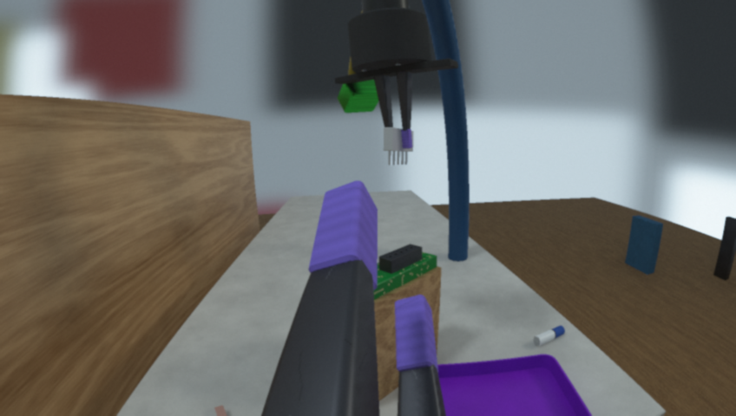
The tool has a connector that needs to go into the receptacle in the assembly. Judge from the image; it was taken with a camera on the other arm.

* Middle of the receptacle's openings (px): (401, 251)
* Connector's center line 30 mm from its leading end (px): (399, 132)
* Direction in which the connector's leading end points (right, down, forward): [-0.02, 0.98, 0.19]
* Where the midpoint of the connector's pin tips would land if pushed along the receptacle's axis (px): (400, 251)
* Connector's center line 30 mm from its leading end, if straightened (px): (397, 132)

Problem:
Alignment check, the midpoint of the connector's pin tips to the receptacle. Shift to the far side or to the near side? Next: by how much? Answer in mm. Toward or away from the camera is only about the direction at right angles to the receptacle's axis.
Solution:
Unclear from this view: somewhere between 1.0 mm to the near side and 12.0 mm to the far side. A closer look or another angle would help.

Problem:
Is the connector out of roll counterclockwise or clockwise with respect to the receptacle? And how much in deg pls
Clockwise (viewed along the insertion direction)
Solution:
Counterclockwise, 11°

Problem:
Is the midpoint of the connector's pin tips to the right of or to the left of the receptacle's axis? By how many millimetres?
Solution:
Left, 0.7 mm

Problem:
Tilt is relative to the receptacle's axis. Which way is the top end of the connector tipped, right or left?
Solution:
It's tipped right.

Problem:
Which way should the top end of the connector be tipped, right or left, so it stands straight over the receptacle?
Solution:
It should be tipped left.
